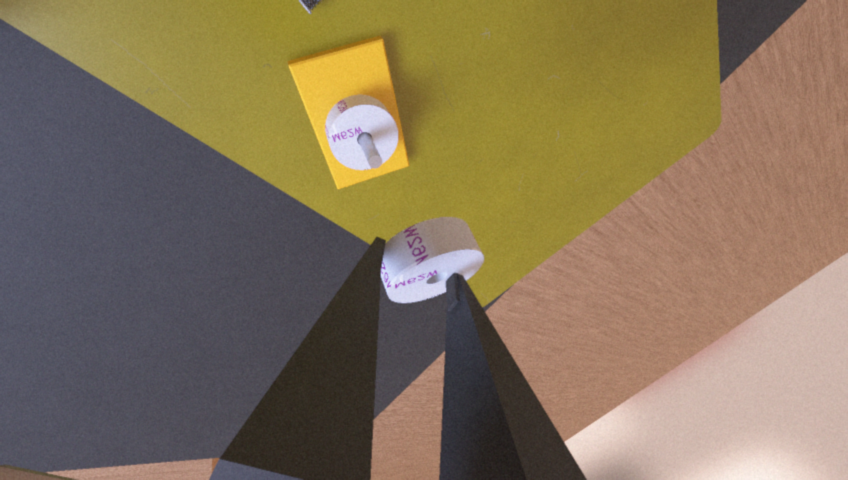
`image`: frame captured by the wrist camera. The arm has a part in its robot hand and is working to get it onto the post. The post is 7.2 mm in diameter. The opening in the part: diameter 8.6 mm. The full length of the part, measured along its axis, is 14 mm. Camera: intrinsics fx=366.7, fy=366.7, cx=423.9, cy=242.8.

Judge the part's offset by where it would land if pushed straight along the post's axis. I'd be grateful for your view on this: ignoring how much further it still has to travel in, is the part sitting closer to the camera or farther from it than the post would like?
farther
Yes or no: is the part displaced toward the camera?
No
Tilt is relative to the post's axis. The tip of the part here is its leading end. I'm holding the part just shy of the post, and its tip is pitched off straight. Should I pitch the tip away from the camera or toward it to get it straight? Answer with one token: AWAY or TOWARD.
AWAY
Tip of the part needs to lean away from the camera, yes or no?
Yes
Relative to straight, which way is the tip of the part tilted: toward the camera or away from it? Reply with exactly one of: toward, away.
toward
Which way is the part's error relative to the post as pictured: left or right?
Right
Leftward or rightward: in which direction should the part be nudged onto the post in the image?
Leftward
